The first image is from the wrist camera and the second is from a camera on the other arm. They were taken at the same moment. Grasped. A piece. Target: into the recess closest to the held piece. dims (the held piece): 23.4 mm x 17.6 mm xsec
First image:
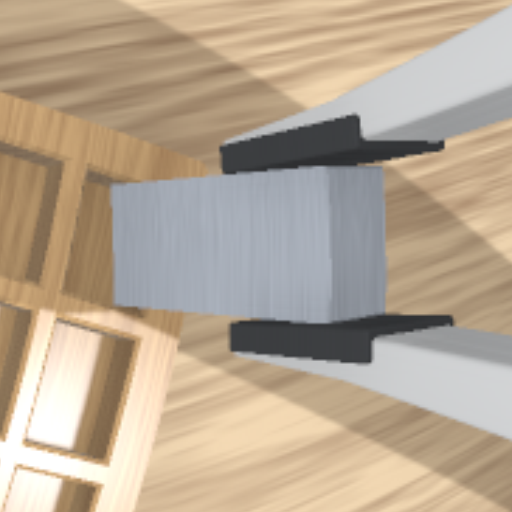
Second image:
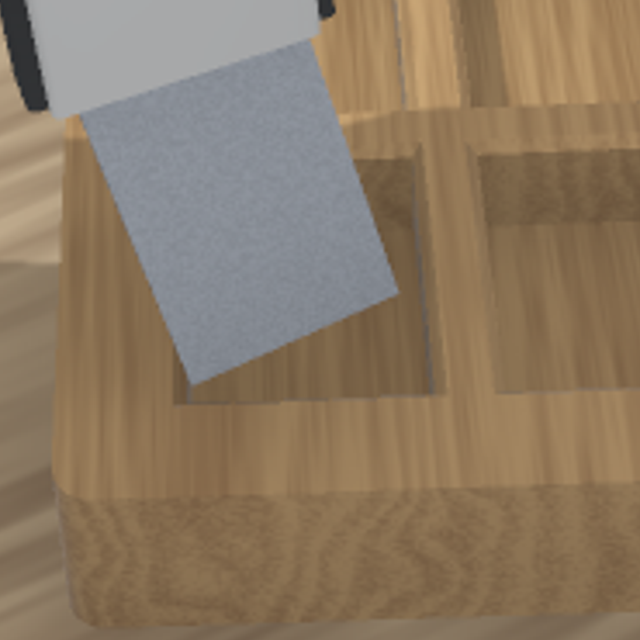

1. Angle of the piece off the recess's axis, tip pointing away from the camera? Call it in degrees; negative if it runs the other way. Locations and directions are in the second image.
0

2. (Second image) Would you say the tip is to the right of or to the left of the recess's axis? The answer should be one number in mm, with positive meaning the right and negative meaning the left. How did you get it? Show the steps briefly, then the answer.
Tip at (250, 243), recess at (303, 267)
Gap along the axis ≈ 3.6 mm
Pushed straight in, it lands at (252, 274)
Its miss has a component of 51.2 px to the left
Scale that way ≈ 12.23 px/mm
Offset = 51.2 / 12.23 = 4.2 mm
=> -4.2

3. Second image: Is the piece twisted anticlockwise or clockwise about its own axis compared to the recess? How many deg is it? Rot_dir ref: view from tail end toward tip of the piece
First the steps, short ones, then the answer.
Across its tip, its midline runs from (155, 285) to (344, 201)
Matched to the recess, that would run from (150, 262) to (350, 223)
So it's rolled about 18° anticlockwise
=> 18° anticlockwise

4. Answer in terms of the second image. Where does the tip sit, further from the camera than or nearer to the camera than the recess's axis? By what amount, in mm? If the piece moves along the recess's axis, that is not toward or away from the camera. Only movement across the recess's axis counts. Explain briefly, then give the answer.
The second image: tip at (250, 243), recess at (303, 267)
The first image: tip at (143, 243), recess at (117, 241)
Let g be the gap along the axis, d the offset away from the second image's camera, and s the offset to the right in the second image
s ≈ -4.2 mm
In the second image it looks 2.1 mm out along the axis: 0.67 g + 0.74 d + 0.01 s = 2.1
In the first image it looks 1.0 mm across the axis (down is positive): 0.94 d - 0.35 s = 1.0
Solving: g = 3.7 mm, d = -0.5 mm
=> 0.5 mm nearer

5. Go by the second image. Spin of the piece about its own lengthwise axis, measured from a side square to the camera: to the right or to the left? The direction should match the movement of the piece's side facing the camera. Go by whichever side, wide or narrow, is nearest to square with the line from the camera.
Right
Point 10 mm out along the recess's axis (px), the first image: (141, 238)
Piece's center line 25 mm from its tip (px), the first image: (229, 243)
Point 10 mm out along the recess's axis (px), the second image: (298, 180)
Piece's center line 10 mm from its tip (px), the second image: (217, 157)
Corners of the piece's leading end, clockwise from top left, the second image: (117, 194), (299, 114), (393, 295), (196, 383)
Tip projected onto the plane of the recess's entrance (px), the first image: (134, 244)

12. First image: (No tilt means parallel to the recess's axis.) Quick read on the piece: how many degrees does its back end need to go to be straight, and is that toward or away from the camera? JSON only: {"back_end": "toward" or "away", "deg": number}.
{"back_end": "toward", "deg": 11}

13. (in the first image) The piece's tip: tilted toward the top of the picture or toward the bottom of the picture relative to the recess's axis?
Up

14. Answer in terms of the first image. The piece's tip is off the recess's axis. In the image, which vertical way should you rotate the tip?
Down
